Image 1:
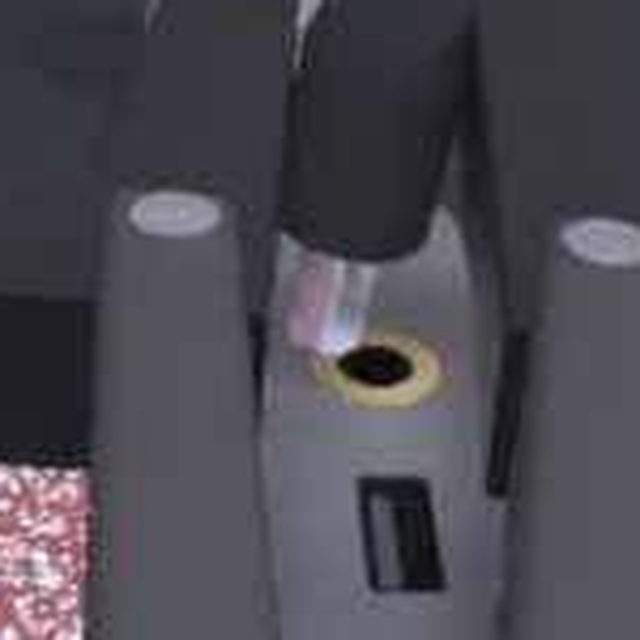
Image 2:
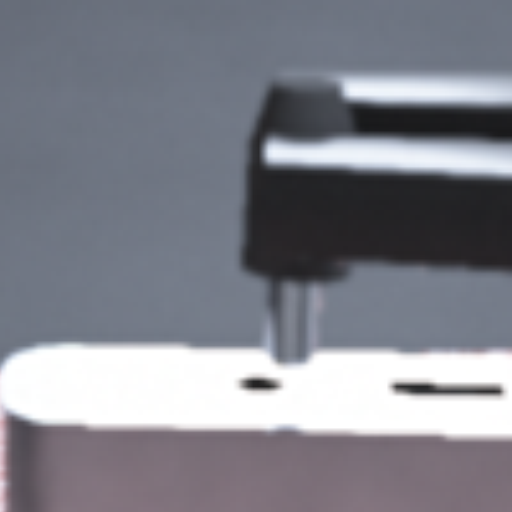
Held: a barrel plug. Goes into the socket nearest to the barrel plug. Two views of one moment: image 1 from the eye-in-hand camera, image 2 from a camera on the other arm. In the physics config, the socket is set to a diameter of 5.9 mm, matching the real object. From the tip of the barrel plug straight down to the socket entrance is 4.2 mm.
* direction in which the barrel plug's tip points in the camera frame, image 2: [-0.02, 0.98, 0.19]
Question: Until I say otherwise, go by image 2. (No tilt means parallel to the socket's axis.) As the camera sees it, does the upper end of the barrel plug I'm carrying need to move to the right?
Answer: No
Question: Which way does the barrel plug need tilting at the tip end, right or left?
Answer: Right
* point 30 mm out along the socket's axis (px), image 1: x=416, y=10
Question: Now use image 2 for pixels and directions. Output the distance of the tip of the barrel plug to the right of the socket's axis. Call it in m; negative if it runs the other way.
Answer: 0.0032
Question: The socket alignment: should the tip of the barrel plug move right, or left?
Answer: left
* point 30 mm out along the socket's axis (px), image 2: x=263, y=128
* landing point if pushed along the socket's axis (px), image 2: x=288, y=402
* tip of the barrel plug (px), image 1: x=321, y=339
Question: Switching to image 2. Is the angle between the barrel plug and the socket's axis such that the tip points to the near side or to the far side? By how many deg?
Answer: near side, 6°
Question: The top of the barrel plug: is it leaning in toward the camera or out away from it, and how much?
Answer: Out away from the camera, 6 degrees
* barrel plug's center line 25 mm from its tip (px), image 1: x=388, y=45
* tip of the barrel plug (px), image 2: x=289, y=366
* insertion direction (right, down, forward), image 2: [0.05, 0.96, 0.28]
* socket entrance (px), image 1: x=375, y=366
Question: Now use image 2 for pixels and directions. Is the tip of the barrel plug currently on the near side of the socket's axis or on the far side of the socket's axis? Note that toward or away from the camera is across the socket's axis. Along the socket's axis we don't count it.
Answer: near side
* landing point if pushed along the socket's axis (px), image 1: x=317, y=386
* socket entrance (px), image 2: x=259, y=384
